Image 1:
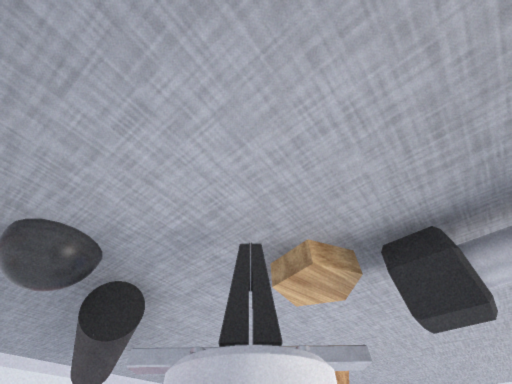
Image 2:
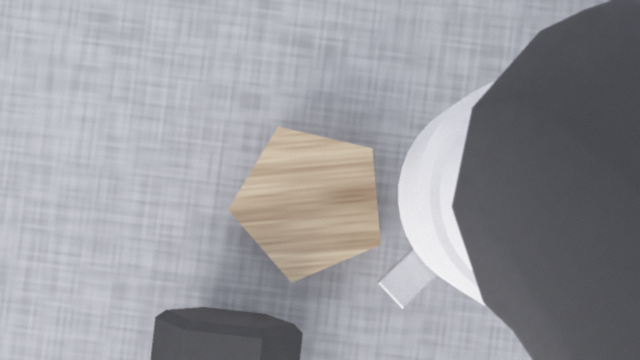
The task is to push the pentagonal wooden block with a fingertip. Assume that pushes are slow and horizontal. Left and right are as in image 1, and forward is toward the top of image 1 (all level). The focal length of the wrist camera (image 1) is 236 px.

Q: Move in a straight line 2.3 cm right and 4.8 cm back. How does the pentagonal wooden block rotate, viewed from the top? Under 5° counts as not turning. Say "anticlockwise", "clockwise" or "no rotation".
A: anticlockwise
